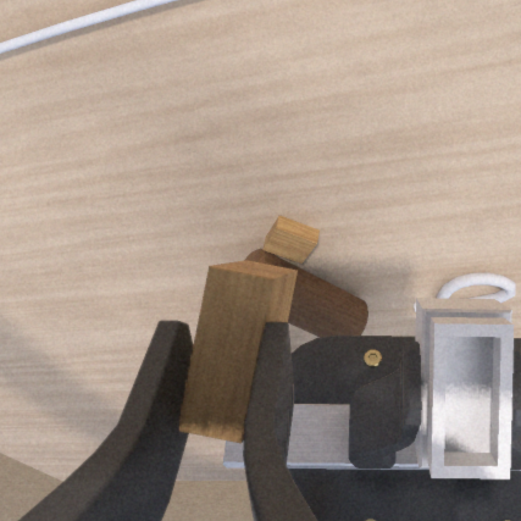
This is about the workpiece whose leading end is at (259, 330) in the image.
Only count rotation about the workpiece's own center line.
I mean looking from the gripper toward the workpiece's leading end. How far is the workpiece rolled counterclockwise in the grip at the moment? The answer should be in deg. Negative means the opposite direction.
-10
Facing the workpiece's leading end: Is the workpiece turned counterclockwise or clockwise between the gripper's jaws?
counterclockwise
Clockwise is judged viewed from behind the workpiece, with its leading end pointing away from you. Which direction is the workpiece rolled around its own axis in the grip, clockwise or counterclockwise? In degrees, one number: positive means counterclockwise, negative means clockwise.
-10
